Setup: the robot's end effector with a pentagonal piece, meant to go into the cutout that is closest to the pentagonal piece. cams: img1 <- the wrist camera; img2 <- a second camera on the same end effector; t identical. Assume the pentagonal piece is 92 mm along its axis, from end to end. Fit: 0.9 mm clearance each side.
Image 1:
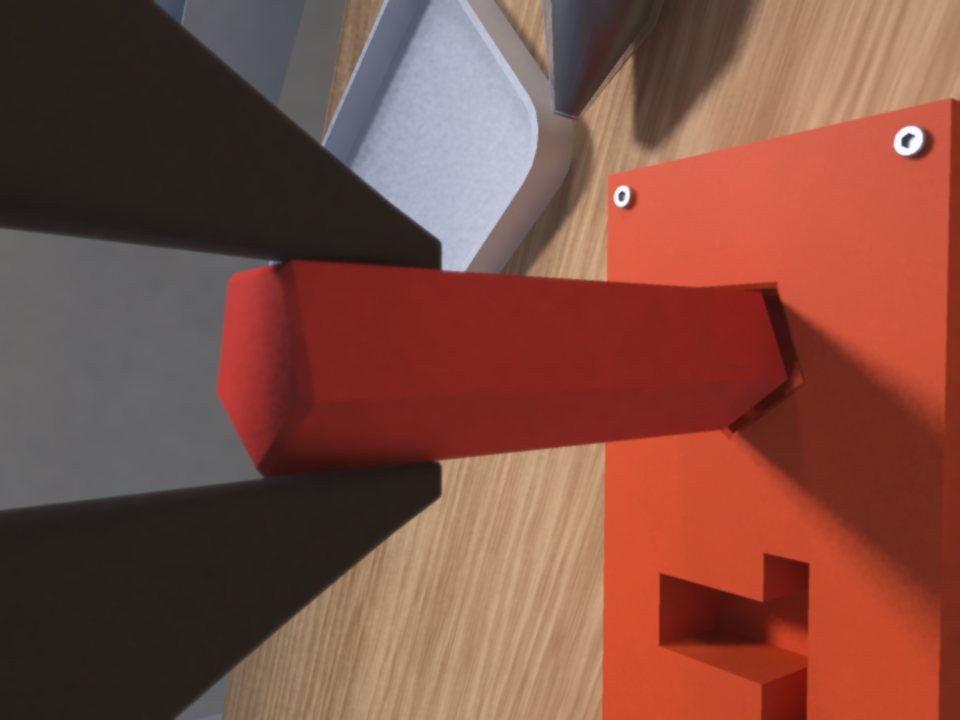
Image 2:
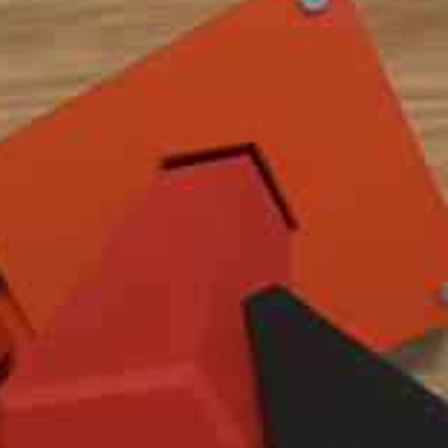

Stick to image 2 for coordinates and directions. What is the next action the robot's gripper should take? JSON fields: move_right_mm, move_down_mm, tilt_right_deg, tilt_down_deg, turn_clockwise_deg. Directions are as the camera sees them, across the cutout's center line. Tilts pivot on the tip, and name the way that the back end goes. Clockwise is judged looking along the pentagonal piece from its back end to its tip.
{"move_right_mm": 0.0, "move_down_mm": -0.1, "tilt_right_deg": 0, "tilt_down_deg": -2, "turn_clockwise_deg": 1}
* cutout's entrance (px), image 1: (731, 354)
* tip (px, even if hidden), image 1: (726, 355)
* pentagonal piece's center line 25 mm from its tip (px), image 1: (636, 356)
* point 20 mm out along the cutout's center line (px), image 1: (659, 354)
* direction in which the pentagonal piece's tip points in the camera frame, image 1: [0.79, -0.02, 0.62]
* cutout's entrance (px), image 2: (218, 217)
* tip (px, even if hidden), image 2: (217, 219)
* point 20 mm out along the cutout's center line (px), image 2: (208, 243)
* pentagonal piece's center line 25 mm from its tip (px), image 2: (204, 259)
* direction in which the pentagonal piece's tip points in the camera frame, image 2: [0.11, -0.32, 0.94]
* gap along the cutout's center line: 1.7 mm
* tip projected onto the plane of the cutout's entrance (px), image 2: (218, 217)
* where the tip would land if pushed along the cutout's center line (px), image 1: (731, 355)
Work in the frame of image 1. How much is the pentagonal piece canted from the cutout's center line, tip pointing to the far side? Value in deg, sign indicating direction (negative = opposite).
2
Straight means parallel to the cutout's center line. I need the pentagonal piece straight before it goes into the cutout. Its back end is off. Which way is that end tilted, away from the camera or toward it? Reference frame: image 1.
Toward the camera.
